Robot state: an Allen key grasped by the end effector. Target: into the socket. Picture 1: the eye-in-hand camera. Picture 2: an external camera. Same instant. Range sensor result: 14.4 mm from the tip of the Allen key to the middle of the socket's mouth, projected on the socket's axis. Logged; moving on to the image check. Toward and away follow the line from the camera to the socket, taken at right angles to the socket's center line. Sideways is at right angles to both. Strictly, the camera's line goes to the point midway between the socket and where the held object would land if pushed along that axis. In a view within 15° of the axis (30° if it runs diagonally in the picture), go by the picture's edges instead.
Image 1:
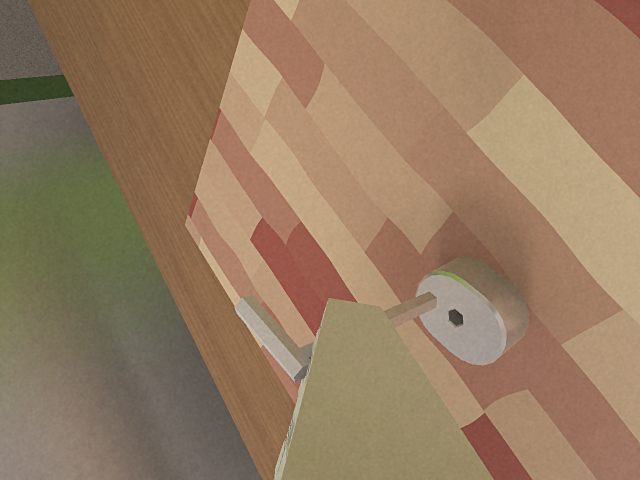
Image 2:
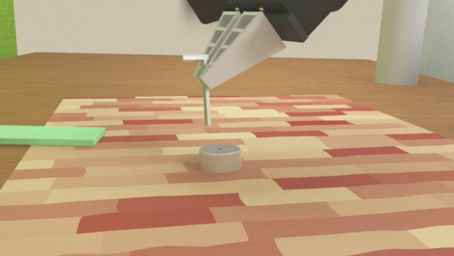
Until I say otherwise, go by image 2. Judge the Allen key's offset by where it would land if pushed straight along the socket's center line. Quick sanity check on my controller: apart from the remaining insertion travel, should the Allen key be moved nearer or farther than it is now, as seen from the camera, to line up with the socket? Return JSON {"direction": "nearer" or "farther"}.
{"direction": "nearer"}

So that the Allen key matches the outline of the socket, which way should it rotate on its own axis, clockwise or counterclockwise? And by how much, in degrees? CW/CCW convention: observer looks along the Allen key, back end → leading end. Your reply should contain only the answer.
counterclockwise, 1°

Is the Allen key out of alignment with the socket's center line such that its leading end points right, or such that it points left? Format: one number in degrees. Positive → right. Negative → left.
5

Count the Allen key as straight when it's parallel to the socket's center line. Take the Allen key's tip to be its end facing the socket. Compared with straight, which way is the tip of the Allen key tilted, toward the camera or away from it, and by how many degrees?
Toward the camera, 10°
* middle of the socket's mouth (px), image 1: (455, 318)
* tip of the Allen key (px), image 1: (429, 300)
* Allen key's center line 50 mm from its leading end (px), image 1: (289, 365)
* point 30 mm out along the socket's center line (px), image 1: (386, 365)
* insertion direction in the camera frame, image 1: [0.74, -0.30, 0.60]
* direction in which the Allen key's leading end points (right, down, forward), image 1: [0.68, -0.15, 0.71]
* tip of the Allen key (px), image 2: (208, 125)
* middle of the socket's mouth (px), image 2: (219, 148)
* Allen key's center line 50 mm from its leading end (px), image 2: (203, 55)
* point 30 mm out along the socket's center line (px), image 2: (220, 107)
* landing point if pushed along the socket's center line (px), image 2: (207, 144)
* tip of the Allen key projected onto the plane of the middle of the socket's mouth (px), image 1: (461, 281)

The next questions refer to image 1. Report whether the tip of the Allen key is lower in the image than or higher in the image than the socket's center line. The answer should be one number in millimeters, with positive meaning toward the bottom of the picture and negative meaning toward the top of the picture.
-8

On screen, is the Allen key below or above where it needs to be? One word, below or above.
above
